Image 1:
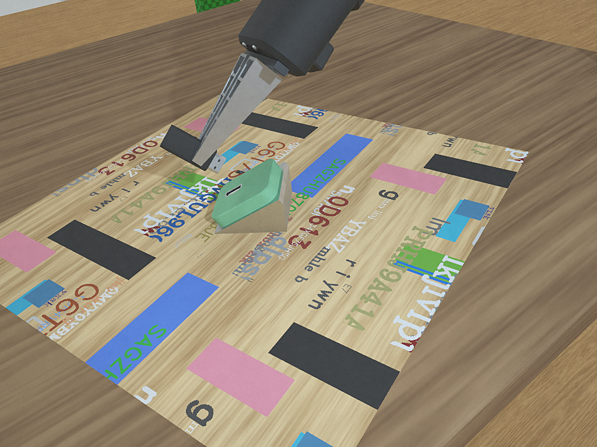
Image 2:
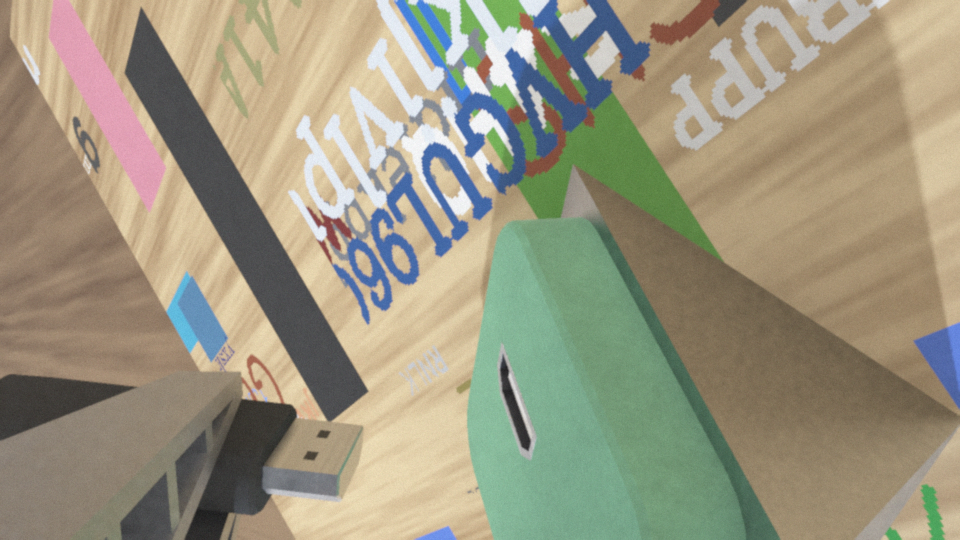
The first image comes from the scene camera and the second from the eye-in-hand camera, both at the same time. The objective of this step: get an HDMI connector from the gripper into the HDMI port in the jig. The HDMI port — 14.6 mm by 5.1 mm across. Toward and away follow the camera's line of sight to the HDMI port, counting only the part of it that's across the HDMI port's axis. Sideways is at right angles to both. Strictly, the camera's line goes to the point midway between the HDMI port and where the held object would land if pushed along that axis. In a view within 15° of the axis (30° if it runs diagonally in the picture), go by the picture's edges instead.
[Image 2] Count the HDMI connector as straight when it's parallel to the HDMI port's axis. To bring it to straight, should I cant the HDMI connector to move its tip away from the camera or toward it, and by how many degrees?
Tip away from the camera, 16°
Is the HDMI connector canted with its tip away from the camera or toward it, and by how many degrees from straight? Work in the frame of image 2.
Tip toward the camera, 16°
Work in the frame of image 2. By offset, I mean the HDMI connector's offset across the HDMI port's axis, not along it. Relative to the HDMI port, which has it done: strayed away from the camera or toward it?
toward
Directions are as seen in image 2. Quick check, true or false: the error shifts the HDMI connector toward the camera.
True
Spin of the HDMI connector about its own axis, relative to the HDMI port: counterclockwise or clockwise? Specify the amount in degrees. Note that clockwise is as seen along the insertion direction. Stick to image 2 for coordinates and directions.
26° counterclockwise
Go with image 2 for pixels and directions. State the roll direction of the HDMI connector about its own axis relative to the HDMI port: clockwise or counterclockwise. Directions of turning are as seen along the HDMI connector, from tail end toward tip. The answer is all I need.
counterclockwise
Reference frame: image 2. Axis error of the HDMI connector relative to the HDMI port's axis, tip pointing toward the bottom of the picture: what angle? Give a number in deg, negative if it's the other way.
13
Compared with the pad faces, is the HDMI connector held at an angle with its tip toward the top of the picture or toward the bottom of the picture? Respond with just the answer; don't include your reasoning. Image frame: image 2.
down
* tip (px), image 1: (221, 166)
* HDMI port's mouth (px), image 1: (233, 190)
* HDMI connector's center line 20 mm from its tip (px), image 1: (198, 153)
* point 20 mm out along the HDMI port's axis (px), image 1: (216, 172)
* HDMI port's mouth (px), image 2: (514, 405)
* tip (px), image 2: (351, 466)
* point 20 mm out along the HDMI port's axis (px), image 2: (363, 420)
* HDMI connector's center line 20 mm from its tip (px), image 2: (189, 447)
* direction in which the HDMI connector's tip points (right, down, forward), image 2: [0.99, 0.10, -0.05]
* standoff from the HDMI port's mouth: 22.4 mm
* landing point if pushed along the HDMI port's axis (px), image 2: (529, 445)
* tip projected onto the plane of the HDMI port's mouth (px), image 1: (240, 187)
